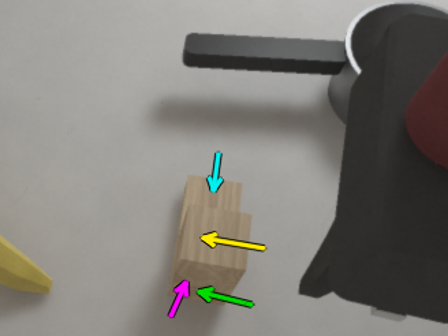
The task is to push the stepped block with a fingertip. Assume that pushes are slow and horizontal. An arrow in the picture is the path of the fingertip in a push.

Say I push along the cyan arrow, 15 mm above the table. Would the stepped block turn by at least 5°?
No

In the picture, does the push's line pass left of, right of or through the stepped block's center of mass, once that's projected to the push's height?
Through it

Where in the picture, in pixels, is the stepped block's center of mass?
[207, 244]

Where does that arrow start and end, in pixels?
From [218, 154] to [213, 189]
